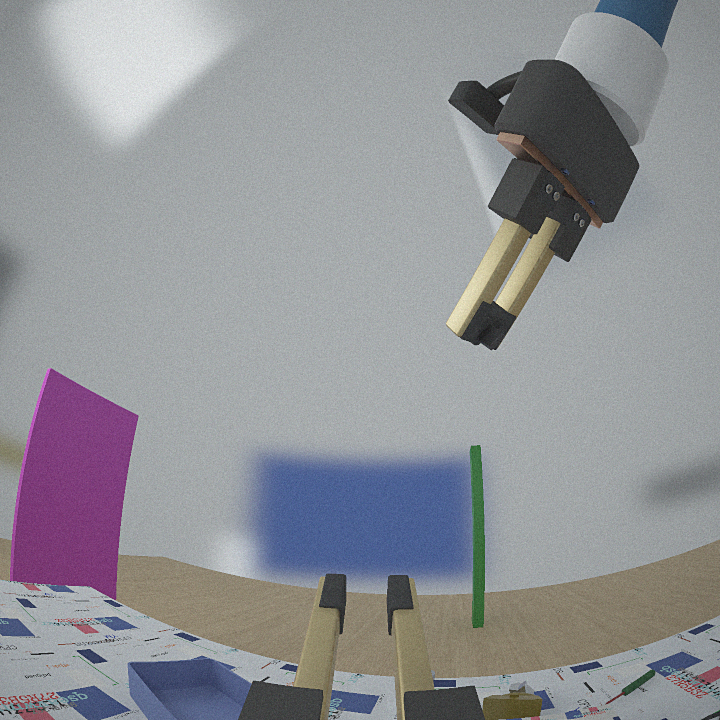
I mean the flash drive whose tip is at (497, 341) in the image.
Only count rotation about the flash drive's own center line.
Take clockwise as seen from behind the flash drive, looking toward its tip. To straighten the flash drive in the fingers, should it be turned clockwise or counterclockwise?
Clockwise
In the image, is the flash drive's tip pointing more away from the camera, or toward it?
Toward
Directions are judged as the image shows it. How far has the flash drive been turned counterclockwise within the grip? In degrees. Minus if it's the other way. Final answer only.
-30
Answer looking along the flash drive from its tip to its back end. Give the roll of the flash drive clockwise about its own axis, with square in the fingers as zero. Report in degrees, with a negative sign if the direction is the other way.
30
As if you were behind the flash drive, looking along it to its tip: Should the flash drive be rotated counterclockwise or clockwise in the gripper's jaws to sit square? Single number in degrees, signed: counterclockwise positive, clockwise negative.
-30
